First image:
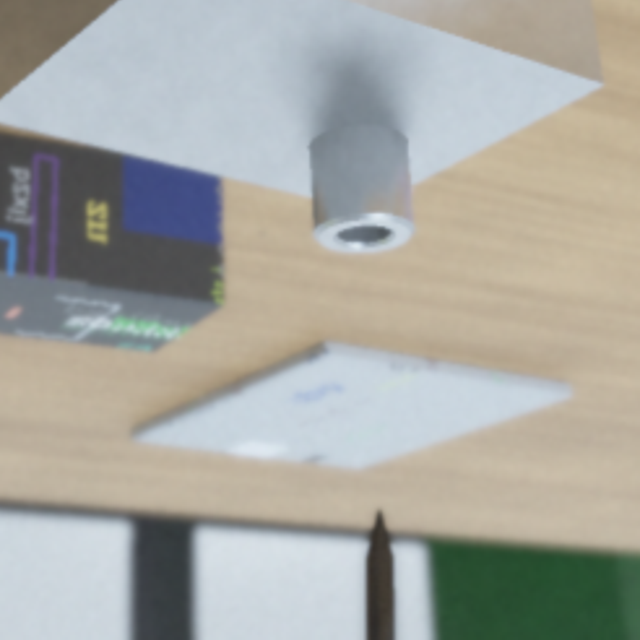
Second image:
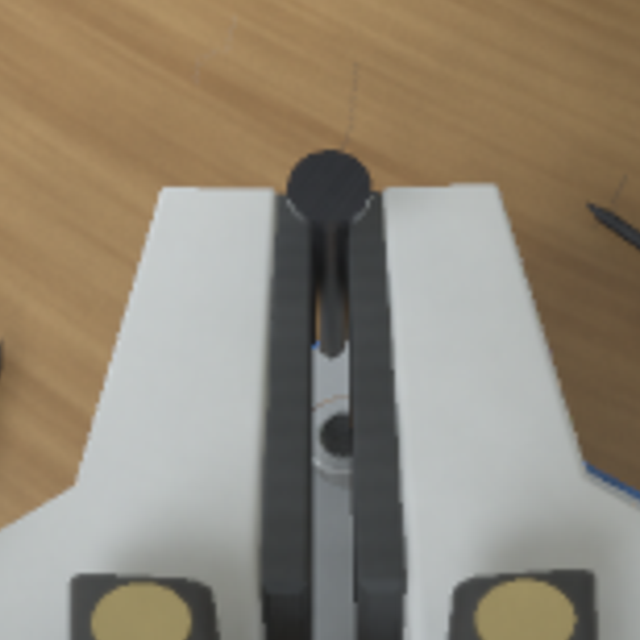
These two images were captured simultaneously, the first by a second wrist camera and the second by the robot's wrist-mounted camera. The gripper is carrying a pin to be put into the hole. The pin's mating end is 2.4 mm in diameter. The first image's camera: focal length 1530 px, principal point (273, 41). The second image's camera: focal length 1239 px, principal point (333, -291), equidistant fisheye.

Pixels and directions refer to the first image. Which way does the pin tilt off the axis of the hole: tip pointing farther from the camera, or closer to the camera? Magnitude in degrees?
closer, 4°
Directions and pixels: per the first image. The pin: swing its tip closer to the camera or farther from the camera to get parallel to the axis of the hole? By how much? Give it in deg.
farther, 4°
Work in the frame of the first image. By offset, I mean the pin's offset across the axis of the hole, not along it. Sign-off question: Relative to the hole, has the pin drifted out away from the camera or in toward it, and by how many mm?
Out away from the camera, 2.2 mm
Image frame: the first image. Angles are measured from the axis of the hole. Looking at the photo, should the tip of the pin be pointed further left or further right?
It should be pointed further left.
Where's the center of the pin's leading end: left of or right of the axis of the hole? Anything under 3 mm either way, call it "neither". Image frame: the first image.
neither
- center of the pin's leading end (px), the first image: (379, 508)
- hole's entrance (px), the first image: (364, 236)
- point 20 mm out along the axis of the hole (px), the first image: (381, 483)
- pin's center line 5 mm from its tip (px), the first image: (380, 577)
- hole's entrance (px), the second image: (343, 434)
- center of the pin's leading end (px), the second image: (331, 357)
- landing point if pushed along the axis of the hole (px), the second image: (344, 413)
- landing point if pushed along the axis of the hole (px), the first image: (362, 246)
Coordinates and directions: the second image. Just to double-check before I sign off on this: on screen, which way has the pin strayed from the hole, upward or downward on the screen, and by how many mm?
Upward, 2.2 mm
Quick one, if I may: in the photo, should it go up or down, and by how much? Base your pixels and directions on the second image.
Down, 2.2 mm
